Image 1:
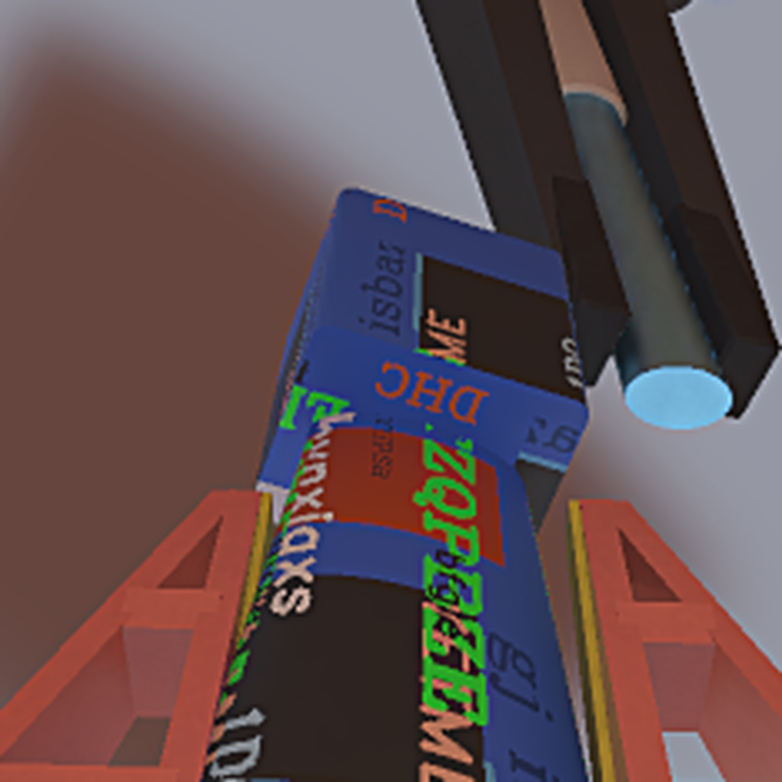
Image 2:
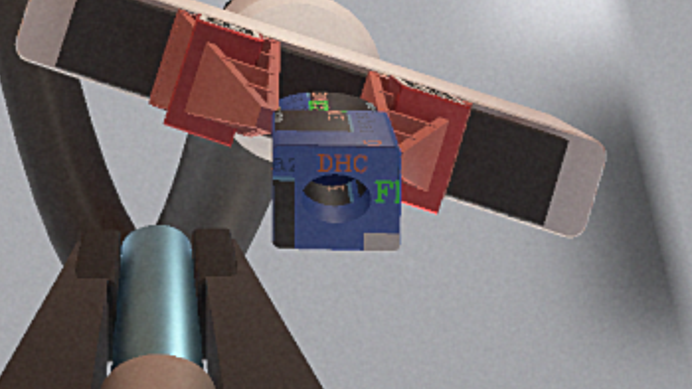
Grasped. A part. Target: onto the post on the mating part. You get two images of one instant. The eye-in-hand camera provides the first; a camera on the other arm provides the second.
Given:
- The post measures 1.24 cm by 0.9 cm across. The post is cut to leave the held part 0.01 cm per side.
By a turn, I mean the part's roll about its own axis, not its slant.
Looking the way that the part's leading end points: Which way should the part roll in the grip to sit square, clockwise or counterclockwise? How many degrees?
18 deg counterclockwise

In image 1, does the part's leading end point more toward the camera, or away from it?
Away
